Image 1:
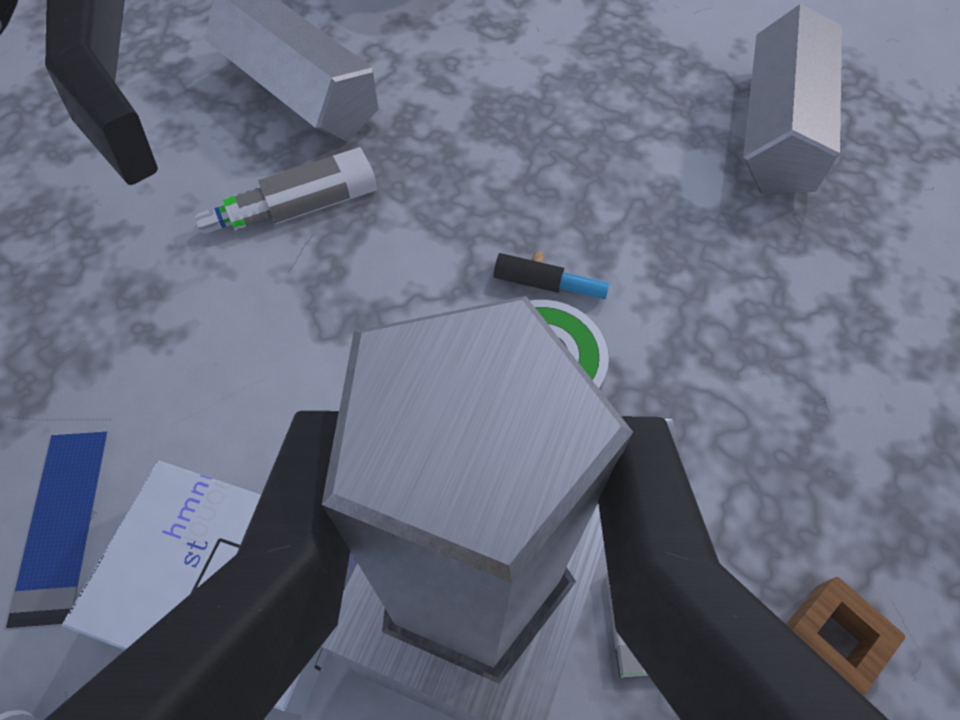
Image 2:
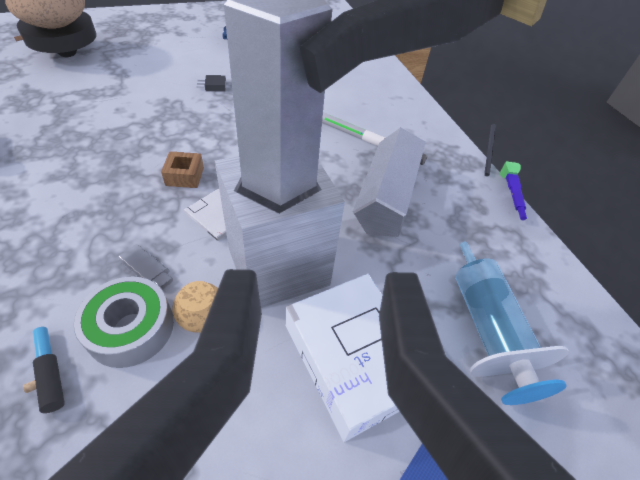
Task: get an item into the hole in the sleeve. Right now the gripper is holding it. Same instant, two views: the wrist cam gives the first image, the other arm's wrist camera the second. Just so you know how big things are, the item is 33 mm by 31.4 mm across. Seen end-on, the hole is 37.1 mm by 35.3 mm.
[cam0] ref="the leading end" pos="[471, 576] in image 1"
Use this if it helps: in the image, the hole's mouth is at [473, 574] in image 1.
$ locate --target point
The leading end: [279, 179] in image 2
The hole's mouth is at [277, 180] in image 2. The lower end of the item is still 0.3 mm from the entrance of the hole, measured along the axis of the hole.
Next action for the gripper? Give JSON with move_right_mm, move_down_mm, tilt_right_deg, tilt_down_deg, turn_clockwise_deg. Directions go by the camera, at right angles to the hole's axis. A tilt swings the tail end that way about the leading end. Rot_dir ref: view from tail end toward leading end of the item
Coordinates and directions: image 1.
{"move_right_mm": 0.3, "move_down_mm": -0.6, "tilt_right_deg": 0, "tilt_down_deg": 0, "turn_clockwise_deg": 0}
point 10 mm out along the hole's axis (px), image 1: [472, 562]
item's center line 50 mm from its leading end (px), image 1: [470, 497]
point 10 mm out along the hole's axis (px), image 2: [277, 163]
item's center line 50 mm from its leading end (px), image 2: [278, 77]
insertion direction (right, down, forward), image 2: [-0.07, 0.63, 0.77]
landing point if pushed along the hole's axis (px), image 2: [279, 180]
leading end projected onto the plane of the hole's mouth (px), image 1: [471, 577]
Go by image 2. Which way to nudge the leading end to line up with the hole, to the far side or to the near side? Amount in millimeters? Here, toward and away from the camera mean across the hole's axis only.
near side, 0.2 mm
